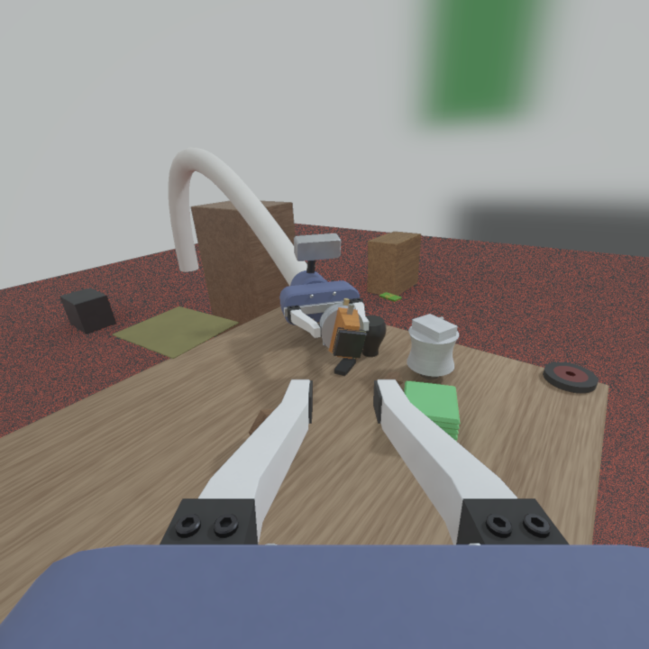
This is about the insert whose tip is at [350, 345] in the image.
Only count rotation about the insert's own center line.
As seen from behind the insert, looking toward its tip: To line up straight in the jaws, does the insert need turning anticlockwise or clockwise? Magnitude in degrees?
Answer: Clockwise, 12.4 degrees
